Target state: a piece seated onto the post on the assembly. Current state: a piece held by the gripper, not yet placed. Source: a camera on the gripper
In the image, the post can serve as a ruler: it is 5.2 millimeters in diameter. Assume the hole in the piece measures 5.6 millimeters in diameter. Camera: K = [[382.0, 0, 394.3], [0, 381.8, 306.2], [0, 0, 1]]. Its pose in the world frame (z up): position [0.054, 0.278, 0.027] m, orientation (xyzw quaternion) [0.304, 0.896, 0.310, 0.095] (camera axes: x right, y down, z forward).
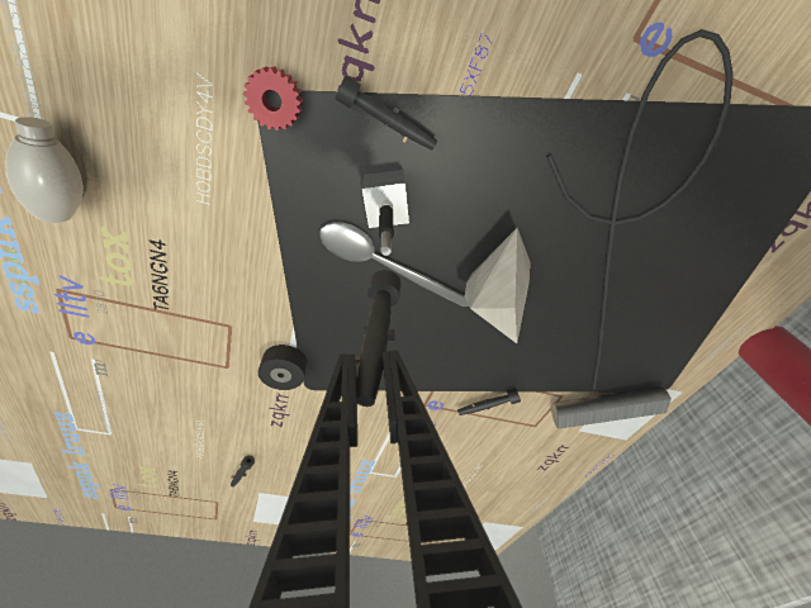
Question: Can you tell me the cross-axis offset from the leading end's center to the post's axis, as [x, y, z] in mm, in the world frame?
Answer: [-0.2, -0.1, 0.0]
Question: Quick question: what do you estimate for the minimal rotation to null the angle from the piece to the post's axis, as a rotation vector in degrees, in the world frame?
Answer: [0, -8, 0]
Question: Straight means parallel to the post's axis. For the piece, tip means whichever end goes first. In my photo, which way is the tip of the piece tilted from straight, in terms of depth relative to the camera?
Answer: Toward the camera
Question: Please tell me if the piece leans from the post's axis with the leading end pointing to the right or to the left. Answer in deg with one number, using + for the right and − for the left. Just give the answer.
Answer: 6
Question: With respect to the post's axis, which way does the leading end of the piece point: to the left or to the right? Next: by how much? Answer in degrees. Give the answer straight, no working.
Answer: 6° right
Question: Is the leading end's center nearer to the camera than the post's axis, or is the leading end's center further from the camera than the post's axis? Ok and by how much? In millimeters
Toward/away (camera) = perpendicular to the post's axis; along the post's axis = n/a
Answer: 0.2 mm further
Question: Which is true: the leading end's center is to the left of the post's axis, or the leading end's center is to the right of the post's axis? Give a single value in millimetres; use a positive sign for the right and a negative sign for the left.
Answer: -0.1
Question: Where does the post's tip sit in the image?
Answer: (386, 251)
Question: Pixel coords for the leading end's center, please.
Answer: (385, 282)
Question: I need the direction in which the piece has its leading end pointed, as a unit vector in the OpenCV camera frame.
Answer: [0.09, -0.67, 0.74]
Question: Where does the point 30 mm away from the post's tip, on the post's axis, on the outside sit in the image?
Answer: (386, 285)
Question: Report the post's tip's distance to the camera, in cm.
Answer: 19.2 cm
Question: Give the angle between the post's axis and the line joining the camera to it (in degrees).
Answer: 30
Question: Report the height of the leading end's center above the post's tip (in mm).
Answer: 26.8
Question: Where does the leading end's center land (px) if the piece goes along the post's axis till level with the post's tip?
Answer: (385, 251)
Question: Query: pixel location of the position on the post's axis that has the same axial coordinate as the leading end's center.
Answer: (386, 281)
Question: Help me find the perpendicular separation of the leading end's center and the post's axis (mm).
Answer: 0.2
